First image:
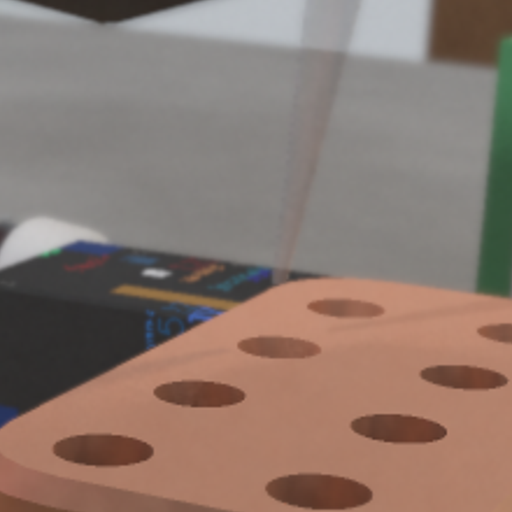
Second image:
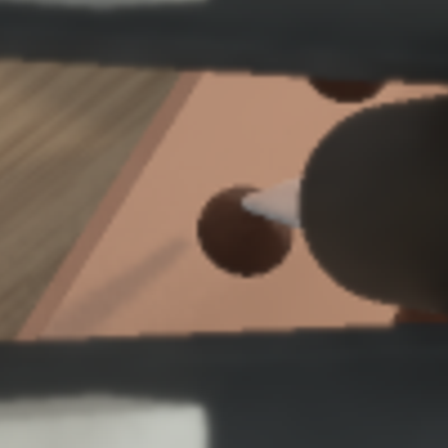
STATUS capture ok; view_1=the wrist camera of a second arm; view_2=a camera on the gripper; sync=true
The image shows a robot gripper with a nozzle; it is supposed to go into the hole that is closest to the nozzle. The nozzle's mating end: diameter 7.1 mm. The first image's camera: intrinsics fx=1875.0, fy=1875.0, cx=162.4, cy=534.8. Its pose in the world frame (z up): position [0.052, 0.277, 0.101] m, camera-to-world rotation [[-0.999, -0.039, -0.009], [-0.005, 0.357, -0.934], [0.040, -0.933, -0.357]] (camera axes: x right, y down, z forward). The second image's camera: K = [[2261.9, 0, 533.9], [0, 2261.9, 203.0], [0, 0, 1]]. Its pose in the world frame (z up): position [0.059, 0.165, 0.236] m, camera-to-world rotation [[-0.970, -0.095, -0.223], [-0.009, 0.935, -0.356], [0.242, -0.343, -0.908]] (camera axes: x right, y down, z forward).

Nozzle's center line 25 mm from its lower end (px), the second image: (315, 203)
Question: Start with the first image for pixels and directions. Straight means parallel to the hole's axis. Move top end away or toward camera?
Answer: away
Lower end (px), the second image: (250, 202)
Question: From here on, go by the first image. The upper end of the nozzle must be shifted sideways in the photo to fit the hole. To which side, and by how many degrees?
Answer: Left, 6°
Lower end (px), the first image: (278, 281)
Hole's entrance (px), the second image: (245, 231)
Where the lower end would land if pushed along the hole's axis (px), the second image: (240, 228)
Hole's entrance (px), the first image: (279, 347)
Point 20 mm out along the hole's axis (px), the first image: (292, 142)
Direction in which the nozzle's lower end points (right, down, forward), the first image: [-0.12, 0.75, 0.65]
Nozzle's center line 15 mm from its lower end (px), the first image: (305, 144)
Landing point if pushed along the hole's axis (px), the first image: (274, 346)
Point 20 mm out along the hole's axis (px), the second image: (278, 146)
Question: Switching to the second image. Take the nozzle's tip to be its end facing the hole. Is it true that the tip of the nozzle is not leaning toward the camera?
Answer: Yes
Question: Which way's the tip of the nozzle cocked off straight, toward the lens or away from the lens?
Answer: Away
